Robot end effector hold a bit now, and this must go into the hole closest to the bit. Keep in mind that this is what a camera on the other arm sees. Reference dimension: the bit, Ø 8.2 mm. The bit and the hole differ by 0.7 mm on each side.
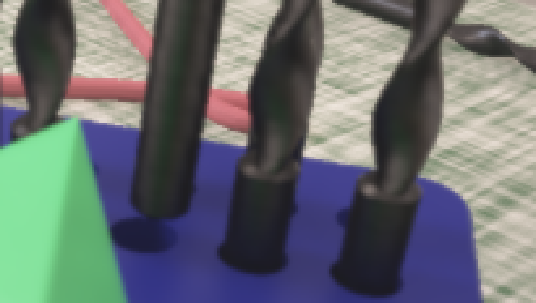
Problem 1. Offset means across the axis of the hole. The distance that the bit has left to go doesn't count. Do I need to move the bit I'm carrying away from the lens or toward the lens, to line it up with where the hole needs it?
I need to move it away from the lens.

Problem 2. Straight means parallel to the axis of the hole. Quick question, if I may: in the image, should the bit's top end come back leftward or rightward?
It should come back 2.4° leftward.

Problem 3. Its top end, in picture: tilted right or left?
right

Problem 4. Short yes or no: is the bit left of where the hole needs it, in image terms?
No

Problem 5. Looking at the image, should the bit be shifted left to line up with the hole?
Yes

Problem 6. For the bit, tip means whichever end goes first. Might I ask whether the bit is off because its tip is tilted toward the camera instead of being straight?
Yes

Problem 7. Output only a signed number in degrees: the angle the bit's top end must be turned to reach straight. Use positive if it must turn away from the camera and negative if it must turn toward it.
-3.9
